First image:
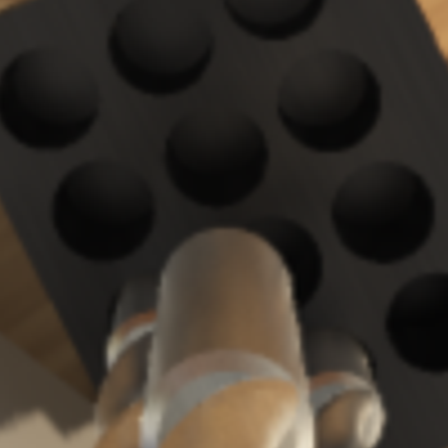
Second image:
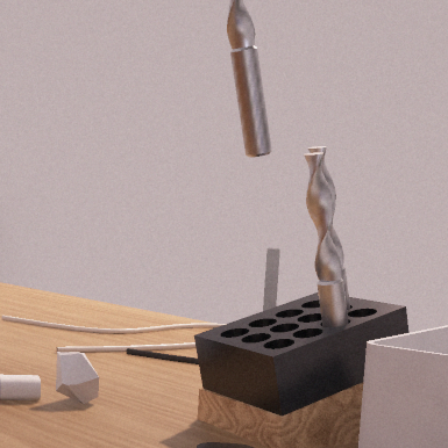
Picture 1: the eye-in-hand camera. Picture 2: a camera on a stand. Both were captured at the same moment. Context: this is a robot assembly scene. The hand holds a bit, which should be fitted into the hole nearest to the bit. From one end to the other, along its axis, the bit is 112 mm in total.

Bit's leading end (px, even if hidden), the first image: (224, 289)
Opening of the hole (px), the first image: (216, 156)
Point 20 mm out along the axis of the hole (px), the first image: (217, 178)
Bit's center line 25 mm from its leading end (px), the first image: (226, 352)
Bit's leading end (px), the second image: (259, 155)
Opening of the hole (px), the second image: (284, 327)
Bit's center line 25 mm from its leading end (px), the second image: (251, 102)
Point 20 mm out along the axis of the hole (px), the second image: (278, 289)
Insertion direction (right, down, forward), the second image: [0.17, 0.95, 0.25]
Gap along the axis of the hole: 87.2 mm
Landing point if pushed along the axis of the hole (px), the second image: (284, 327)
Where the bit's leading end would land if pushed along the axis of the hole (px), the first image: (219, 156)

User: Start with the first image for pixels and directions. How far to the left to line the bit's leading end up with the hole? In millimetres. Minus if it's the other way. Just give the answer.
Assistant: +0.5
